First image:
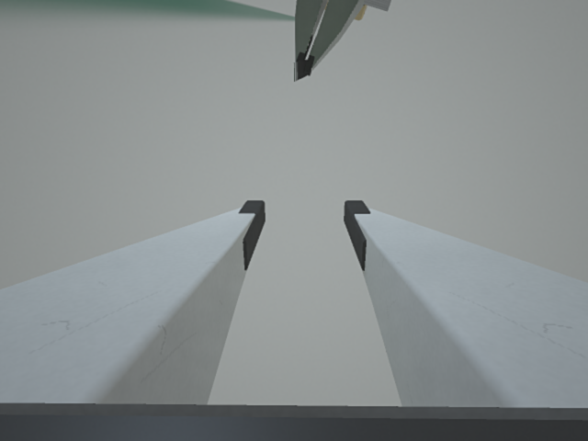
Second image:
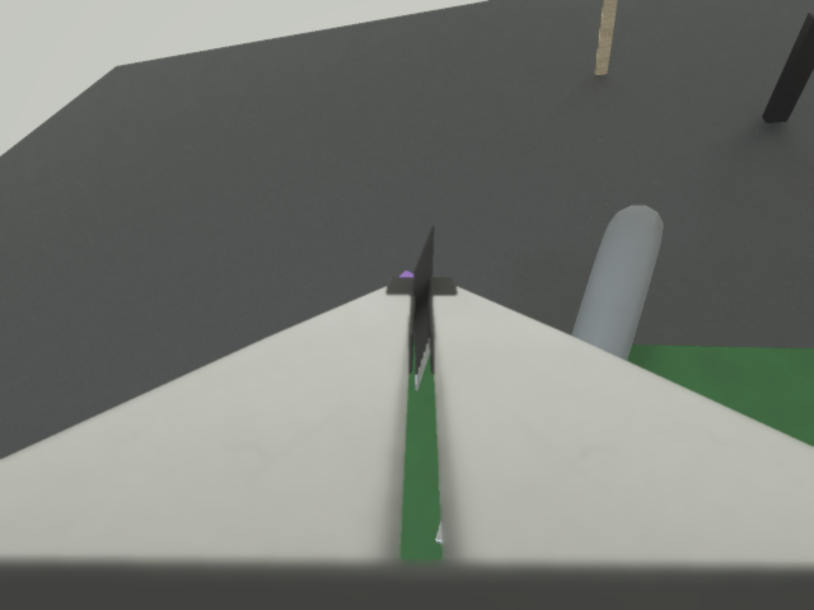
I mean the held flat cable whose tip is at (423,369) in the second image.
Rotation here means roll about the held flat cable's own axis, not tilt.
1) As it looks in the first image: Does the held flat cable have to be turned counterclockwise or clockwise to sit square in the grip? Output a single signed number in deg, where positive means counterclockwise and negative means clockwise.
-16
